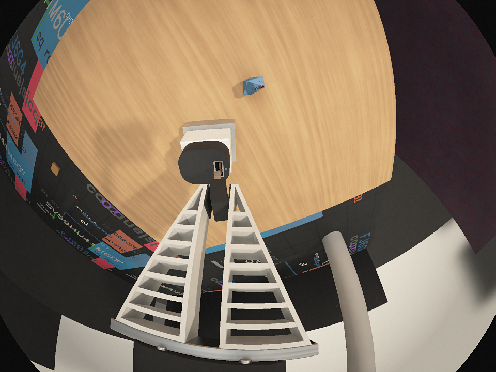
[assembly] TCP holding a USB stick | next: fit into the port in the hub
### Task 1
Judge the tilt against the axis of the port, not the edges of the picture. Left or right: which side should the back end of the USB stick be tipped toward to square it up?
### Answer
Left
